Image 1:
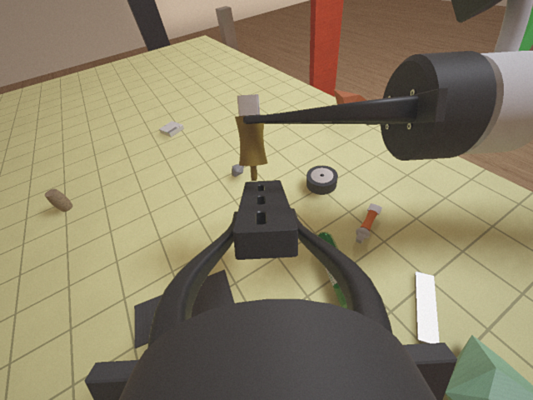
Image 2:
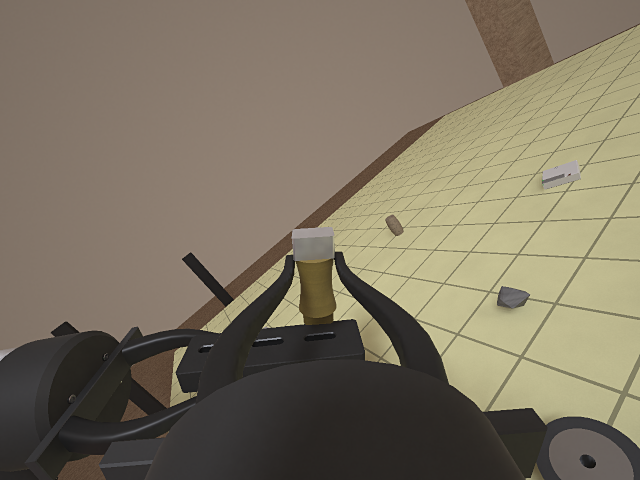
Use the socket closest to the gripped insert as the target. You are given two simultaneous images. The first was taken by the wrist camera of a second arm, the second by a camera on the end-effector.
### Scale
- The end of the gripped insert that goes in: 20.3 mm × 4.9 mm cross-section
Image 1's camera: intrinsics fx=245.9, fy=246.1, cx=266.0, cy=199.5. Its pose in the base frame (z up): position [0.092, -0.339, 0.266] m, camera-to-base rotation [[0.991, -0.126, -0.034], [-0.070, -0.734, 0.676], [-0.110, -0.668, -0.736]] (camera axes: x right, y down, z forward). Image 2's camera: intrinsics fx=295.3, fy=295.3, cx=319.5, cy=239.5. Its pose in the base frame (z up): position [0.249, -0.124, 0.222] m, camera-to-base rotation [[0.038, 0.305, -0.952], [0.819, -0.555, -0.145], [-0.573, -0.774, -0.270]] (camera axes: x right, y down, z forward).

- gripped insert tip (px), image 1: [254, 178]
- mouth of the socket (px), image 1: [260, 187]
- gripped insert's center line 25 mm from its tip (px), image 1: [252, 148]
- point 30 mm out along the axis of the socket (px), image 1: [258, 152]
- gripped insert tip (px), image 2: [318, 322]
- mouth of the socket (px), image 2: [319, 336]
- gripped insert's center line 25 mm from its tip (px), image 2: [316, 290]
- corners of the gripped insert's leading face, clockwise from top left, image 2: [304, 320], [332, 318], [333, 323], [304, 325]
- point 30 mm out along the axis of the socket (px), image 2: [316, 298]
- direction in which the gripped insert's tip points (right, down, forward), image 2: [0.05, 0.93, 0.37]
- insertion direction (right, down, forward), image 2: [0.08, 0.92, 0.39]
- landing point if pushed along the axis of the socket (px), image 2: [319, 331]
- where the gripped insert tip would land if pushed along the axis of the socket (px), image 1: [255, 187]

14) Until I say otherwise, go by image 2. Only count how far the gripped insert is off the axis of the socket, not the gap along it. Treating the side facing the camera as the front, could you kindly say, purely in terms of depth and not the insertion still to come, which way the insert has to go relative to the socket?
Toward the front

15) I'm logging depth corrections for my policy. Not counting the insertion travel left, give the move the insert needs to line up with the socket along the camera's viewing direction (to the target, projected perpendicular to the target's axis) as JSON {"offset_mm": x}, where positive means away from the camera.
{"offset_mm": -5}

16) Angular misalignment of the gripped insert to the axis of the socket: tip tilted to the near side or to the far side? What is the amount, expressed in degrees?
near side, 1 degree

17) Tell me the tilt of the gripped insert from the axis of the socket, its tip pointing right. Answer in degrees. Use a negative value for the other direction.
-1
